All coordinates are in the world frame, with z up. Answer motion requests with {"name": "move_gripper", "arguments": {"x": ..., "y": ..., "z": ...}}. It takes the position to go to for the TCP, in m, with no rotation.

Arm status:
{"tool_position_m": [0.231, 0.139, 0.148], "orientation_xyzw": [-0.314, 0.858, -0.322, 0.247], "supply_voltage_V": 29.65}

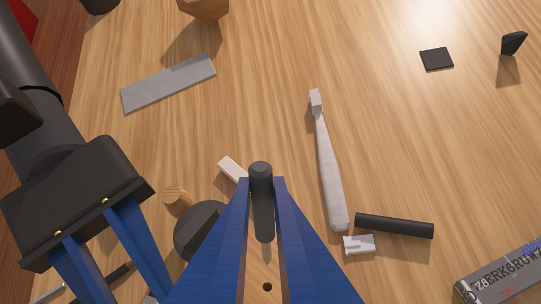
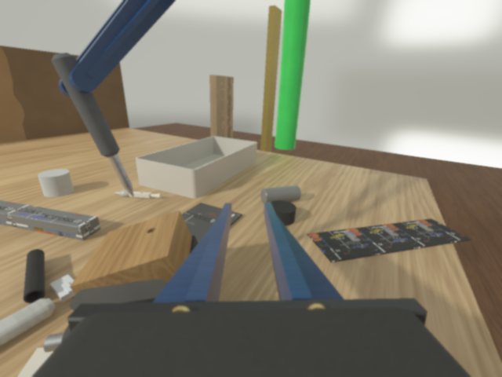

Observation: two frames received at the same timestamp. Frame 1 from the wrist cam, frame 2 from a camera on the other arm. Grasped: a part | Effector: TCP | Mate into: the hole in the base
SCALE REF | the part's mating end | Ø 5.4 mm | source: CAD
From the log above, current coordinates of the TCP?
[0.231, 0.139, 0.148]
